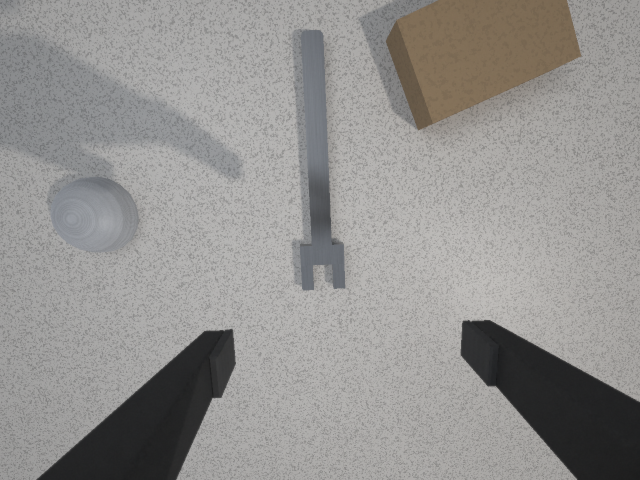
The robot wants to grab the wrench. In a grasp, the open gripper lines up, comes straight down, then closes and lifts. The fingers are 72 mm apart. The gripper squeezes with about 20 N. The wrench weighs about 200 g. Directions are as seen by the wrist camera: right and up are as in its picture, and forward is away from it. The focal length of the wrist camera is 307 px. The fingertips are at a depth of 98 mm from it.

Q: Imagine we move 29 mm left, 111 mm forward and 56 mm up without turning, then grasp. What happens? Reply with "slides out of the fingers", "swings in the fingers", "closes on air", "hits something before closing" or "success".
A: closes on air

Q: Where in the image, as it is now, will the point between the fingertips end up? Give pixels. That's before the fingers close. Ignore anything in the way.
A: (291, 205)

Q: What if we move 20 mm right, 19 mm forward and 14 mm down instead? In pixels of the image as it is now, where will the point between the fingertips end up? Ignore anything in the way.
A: (396, 361)

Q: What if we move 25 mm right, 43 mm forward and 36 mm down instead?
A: (395, 390)

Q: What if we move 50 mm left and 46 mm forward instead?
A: (231, 309)

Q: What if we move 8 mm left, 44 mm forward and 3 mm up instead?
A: (322, 303)
